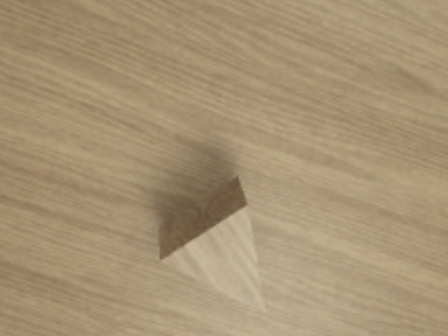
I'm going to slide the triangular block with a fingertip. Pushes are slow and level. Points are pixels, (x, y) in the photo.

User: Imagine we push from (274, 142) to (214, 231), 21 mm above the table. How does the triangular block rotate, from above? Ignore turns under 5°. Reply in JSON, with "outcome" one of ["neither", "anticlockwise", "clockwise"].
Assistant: {"outcome": "anticlockwise"}
